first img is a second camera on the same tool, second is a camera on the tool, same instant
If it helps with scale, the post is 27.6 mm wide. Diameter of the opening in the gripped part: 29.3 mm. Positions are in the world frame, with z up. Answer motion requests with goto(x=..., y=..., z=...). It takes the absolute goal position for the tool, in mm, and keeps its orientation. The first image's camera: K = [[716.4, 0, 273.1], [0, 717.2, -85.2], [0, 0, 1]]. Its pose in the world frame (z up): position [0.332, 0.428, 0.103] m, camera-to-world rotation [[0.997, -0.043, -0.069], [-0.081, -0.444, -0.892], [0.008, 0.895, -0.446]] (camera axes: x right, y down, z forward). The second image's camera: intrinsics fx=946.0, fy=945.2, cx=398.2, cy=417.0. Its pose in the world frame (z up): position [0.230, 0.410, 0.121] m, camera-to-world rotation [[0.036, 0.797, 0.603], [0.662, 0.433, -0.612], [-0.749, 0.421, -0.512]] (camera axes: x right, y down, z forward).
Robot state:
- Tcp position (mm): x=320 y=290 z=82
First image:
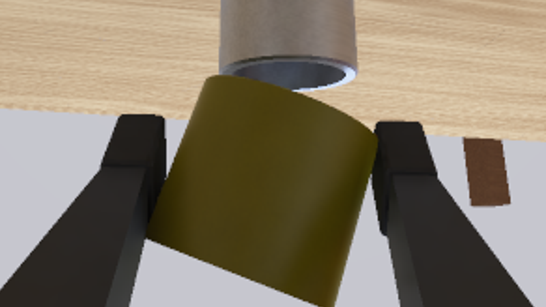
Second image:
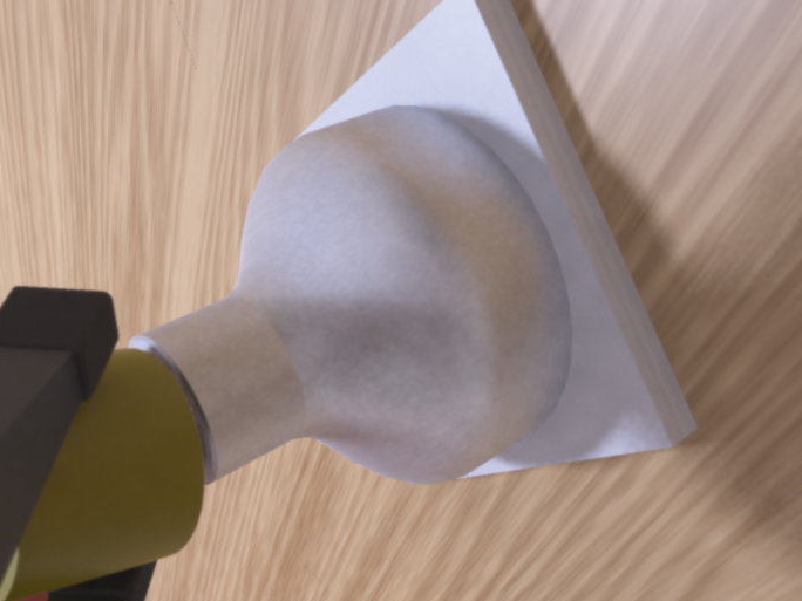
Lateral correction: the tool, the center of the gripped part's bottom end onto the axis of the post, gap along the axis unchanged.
goto(x=319, y=284, z=82)
